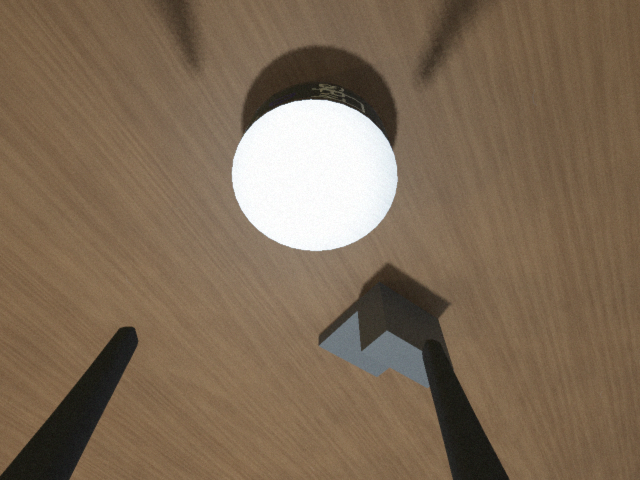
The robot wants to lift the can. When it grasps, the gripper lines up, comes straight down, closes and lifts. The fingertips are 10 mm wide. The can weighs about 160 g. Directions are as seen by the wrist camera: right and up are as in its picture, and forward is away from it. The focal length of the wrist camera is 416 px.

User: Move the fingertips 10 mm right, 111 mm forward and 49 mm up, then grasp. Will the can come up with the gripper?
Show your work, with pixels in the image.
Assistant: Open fingertips: (232, 214) and (394, 221)
Their height above the table: 9 mm
Way in: clear.
The fingers overlap it by 26 mm from their tips.
They meet a corner or a slope.
That's too steep for friction to hold.
Answer: No.

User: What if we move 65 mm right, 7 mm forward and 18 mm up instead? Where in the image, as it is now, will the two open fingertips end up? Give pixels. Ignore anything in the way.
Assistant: (323, 279) and (594, 291)

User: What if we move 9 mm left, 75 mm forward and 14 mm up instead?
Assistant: (183, 276) and (371, 284)

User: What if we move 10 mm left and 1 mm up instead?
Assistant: (108, 332) and (395, 344)

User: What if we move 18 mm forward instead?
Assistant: (157, 323) and (412, 334)

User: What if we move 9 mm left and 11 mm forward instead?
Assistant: (126, 328) and (393, 339)

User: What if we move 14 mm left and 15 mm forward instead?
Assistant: (118, 325) and (378, 337)
